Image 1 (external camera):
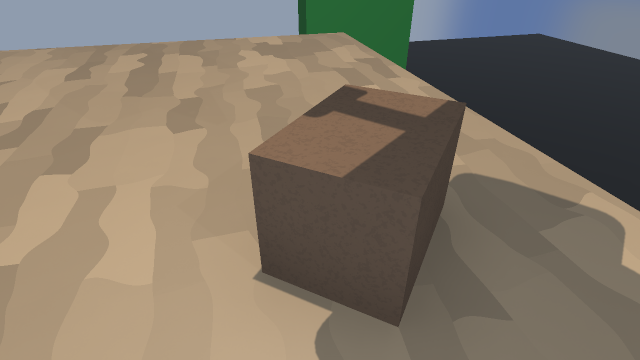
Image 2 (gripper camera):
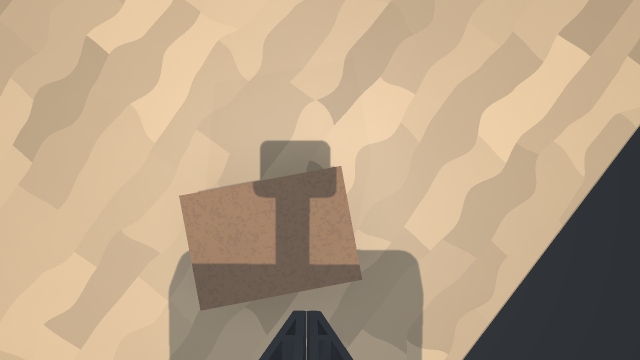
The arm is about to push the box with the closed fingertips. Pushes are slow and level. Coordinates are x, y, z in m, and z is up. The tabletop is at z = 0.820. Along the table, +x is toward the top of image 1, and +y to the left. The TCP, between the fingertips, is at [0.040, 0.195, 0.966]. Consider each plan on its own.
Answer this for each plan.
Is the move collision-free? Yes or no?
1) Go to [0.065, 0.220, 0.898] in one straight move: Yes
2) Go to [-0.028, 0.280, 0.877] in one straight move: Yes
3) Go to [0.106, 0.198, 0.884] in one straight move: Yes
